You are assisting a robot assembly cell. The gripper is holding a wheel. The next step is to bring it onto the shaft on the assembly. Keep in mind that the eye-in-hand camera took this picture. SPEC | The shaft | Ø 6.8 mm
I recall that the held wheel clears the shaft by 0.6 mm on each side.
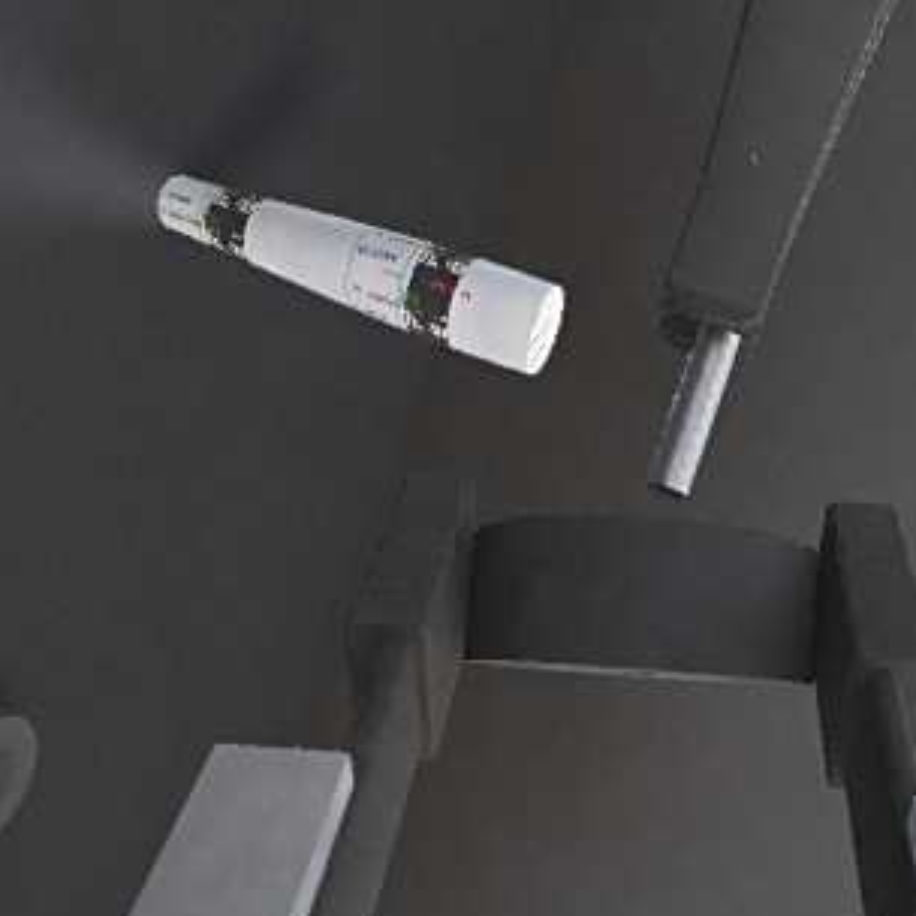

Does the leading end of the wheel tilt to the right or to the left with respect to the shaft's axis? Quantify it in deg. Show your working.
Leading end at (646, 544)
10 mm back along its center line: (642, 608)
If it were straight, that would be at (625, 605)
The difference has a component of 16.7 px to the right
At about 6.56 px/mm, that's 16.7 / 6.56 = 2.5 mm
Its rear end leans asin(2.5 / 10) = 14° that way, so its leading end points to the left
=> left, 14°
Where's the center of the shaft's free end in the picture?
(664, 493)
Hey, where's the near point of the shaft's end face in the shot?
(665, 490)
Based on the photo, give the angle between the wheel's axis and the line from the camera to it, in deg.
82°
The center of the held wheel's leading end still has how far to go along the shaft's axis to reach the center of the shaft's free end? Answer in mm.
8.3 mm
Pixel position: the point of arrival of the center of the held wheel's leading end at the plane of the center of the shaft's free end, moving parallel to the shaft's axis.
(664, 493)
